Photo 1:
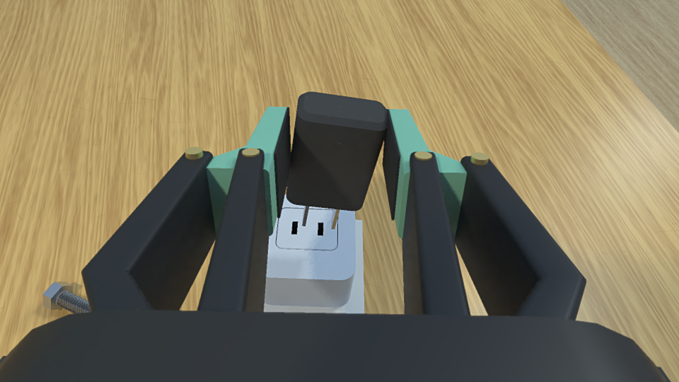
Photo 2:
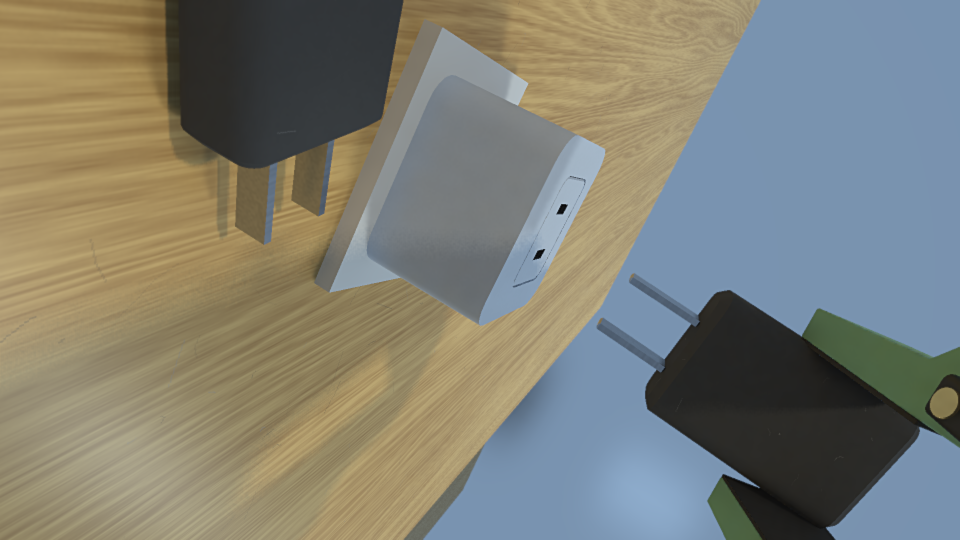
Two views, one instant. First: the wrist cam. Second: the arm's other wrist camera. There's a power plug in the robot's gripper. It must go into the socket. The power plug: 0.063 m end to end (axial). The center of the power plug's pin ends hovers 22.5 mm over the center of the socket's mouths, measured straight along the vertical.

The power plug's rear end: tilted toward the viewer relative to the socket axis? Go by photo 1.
No
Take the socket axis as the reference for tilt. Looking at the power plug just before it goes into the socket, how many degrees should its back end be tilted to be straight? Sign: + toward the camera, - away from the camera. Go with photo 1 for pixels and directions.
+6°
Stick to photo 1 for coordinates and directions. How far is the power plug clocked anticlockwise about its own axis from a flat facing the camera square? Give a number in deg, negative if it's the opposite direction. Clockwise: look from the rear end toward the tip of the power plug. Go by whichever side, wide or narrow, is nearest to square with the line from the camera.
8
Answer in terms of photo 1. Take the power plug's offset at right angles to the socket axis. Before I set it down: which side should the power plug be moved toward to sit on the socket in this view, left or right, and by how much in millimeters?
Left, 4.9 millimeters
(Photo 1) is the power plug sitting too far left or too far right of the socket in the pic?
too far right
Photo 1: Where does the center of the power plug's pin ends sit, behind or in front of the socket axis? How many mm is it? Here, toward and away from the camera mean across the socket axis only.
In front, 10.9 mm
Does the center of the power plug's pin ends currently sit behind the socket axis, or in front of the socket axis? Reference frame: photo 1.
In front
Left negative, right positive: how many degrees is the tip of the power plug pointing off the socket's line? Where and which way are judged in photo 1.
-6°
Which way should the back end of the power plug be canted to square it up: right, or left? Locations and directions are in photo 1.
It should be canted left.
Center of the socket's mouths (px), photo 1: [307, 228]
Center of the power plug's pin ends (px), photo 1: [318, 222]
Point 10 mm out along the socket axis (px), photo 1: [307, 217]
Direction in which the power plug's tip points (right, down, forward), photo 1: [-0.17, 0.66, 0.73]
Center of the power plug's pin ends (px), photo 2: [614, 299]
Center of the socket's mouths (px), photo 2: [550, 232]
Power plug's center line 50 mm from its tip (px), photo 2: [811, 432]
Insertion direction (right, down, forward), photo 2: [-0.83, -0.48, 0.27]
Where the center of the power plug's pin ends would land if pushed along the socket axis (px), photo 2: [529, 252]
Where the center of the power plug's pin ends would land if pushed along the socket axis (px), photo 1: [317, 248]
